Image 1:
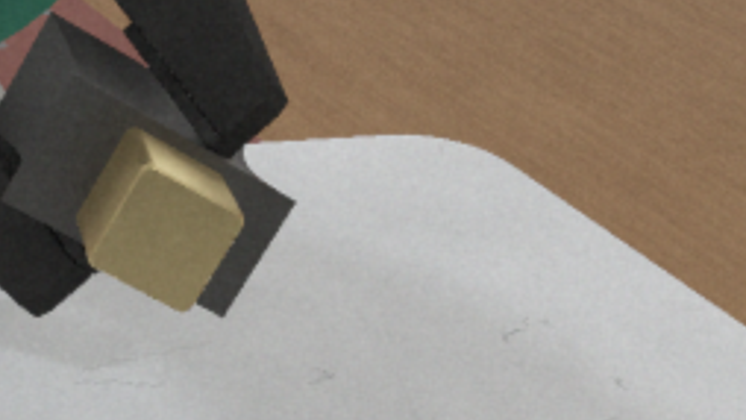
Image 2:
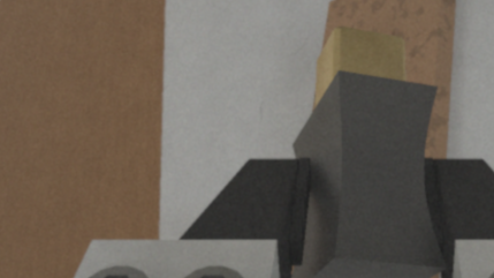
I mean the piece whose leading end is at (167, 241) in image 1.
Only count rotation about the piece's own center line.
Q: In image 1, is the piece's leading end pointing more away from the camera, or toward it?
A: toward

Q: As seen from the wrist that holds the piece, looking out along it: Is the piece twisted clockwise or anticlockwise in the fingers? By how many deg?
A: clockwise, 18.5°

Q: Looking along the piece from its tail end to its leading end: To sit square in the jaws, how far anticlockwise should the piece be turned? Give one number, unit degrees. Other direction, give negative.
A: 18.5
